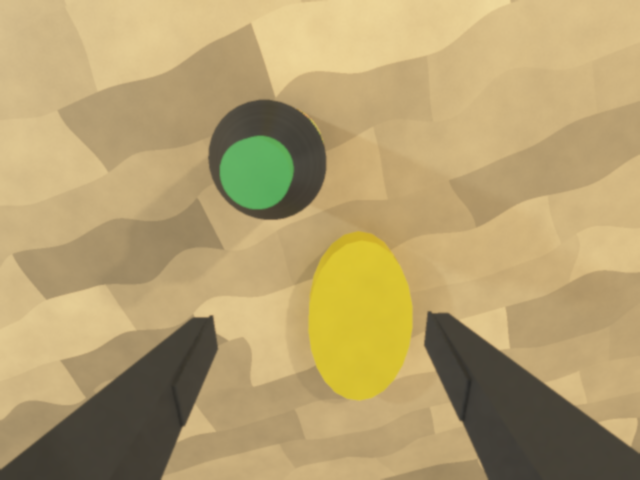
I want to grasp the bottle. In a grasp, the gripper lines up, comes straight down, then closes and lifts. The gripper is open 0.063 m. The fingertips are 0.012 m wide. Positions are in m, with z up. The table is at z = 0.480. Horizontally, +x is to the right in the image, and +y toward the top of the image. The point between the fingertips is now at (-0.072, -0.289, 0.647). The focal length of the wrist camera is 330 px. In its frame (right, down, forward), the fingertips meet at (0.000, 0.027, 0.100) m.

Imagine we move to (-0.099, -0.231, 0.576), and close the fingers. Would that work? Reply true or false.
false
